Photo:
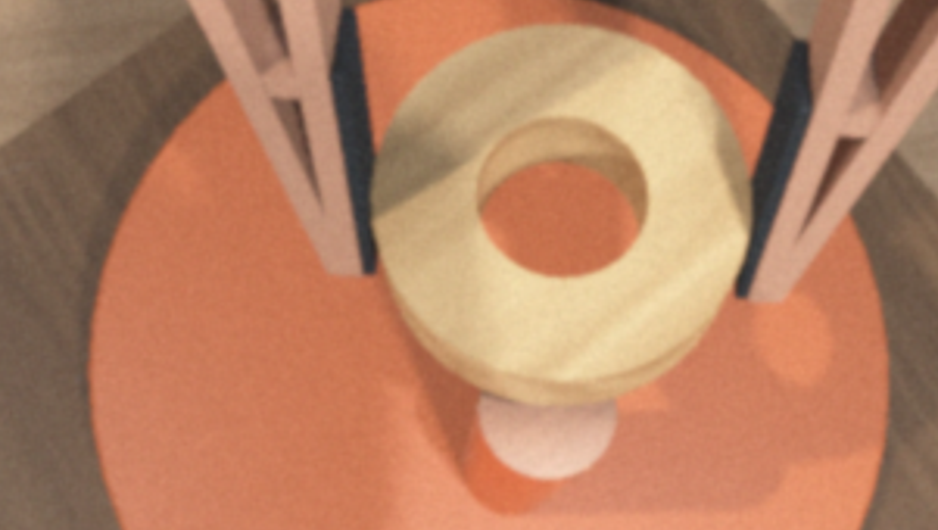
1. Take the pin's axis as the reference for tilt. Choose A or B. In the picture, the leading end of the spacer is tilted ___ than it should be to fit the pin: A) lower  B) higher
A
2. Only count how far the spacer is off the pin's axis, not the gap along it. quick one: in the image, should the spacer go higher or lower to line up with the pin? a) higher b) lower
b
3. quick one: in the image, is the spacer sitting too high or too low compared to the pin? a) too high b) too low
a
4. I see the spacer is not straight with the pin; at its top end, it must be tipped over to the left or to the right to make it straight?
It must be tipped to the right.
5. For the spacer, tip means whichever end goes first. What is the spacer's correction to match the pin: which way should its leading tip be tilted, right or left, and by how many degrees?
Left, 4 degrees
